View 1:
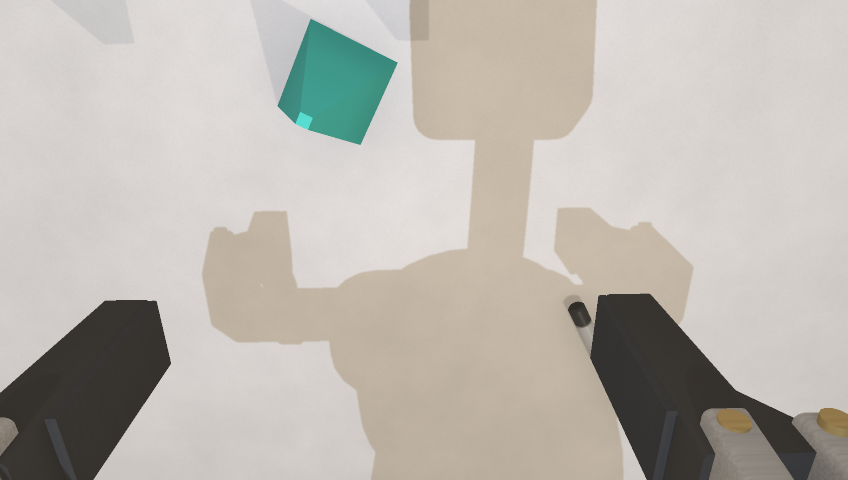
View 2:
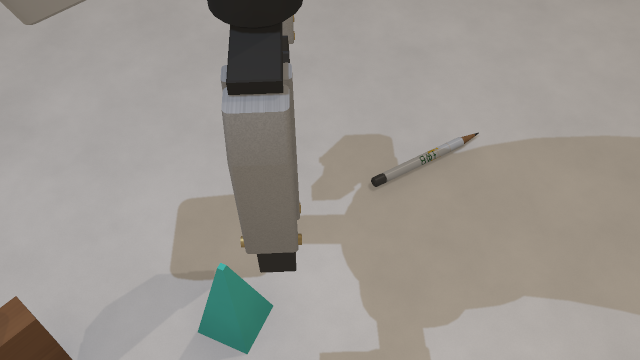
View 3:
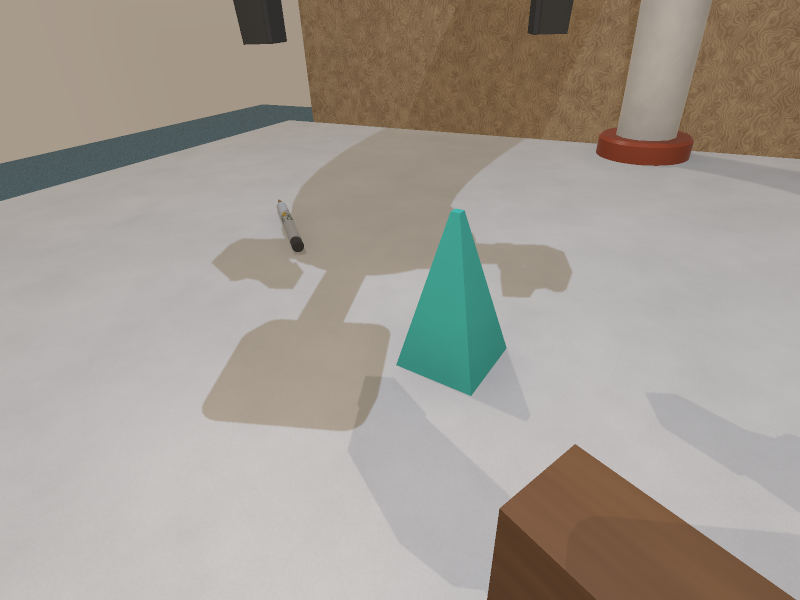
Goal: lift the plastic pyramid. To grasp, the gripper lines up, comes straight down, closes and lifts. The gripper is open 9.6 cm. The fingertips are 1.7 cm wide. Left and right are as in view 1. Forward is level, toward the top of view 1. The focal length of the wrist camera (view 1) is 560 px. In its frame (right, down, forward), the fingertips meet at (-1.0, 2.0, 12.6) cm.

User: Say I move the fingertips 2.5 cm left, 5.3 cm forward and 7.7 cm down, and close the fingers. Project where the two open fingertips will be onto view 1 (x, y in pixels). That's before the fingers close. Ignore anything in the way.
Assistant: (156, 52) and (463, 48)

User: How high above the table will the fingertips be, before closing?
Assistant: 4.7 cm

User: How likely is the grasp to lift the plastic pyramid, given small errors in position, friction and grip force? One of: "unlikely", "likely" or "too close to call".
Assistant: unlikely
